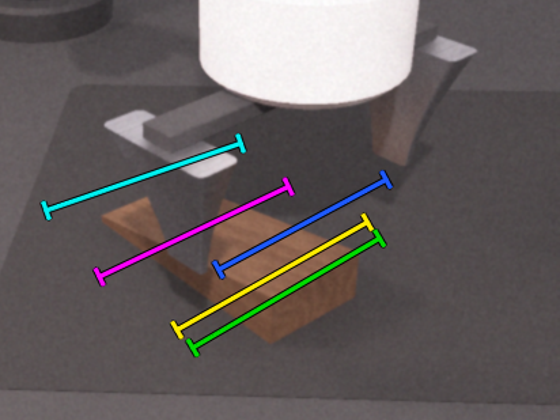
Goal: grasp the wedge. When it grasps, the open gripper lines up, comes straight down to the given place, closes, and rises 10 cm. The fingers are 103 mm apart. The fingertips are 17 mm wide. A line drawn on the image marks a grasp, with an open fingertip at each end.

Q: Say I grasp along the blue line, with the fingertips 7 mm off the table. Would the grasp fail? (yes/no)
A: yes
